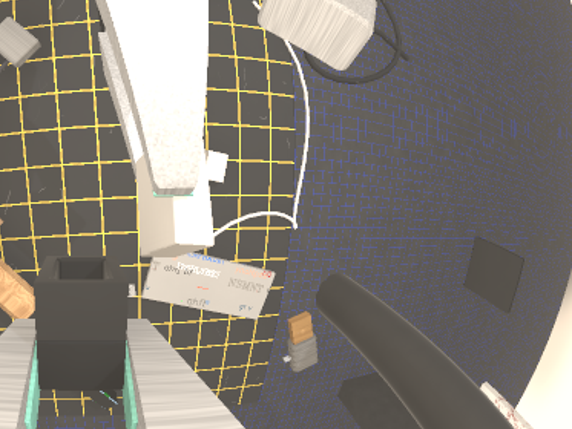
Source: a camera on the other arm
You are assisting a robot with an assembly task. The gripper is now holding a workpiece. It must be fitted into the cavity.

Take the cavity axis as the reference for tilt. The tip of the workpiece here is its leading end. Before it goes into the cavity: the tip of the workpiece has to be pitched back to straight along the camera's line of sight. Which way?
Away from the lens
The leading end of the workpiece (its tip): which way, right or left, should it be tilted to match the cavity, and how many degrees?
Left, 3.3°
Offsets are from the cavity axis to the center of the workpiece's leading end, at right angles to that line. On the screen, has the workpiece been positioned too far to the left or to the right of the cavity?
It has been positioned too far to the right.
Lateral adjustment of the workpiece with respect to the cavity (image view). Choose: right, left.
Left
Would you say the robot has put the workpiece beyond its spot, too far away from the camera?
Yes
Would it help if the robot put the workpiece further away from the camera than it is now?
No
